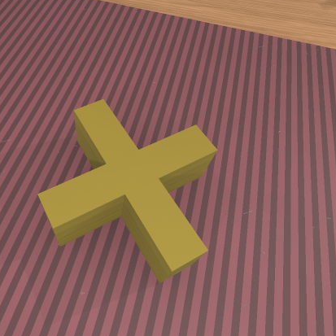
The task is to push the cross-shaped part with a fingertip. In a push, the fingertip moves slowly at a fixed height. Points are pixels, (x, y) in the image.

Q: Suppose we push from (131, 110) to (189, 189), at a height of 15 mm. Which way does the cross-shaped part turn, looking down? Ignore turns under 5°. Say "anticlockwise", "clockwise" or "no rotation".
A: clockwise
